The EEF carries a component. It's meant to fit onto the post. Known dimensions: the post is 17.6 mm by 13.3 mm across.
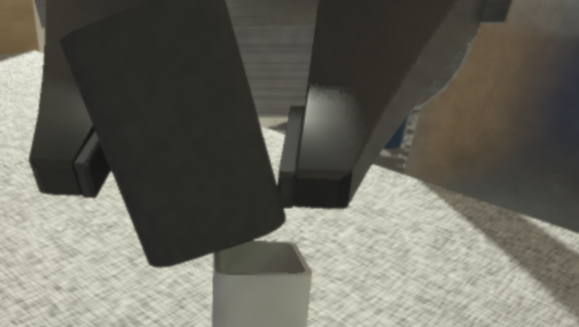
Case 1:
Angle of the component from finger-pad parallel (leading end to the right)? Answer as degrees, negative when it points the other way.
+19
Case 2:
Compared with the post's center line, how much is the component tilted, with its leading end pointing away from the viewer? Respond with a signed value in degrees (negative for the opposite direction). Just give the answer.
+3
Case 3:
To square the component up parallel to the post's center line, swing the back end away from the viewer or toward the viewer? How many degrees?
3° away
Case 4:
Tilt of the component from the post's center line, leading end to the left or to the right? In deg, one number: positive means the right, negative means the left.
+20
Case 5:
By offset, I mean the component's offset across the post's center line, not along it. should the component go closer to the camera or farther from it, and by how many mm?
farther from the camera, 5.7 mm
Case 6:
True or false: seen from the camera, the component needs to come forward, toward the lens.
False
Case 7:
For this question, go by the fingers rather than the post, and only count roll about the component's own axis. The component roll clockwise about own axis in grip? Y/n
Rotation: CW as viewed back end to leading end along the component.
no
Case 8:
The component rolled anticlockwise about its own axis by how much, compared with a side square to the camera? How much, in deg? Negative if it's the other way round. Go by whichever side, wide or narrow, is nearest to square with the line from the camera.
-4
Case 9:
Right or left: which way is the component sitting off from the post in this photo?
left
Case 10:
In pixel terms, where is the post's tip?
x=258, y=256
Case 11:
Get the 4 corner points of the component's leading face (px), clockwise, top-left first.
x=160, y=227, x=270, y=189, x=292, y=228, x=145, y=276
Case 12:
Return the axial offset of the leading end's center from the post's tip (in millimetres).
5.5
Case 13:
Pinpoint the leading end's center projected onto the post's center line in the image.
x=261, y=219
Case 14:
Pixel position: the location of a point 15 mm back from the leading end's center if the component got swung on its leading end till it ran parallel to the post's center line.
x=218, y=109
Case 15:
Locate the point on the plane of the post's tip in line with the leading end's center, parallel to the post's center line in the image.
x=214, y=266
